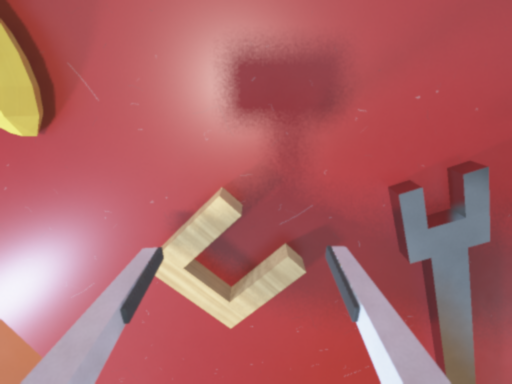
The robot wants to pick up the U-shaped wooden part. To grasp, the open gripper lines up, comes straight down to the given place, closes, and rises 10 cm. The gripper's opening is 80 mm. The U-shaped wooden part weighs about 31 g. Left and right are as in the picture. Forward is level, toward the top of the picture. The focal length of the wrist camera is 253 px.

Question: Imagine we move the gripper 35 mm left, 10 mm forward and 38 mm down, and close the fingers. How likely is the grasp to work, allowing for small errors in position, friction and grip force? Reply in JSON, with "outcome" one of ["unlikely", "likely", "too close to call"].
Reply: {"outcome": "unlikely"}

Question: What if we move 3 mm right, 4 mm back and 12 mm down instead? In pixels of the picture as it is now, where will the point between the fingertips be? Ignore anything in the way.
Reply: (250, 245)

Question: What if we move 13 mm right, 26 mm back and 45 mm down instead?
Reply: (267, 245)

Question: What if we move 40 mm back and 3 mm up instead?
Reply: (245, 316)
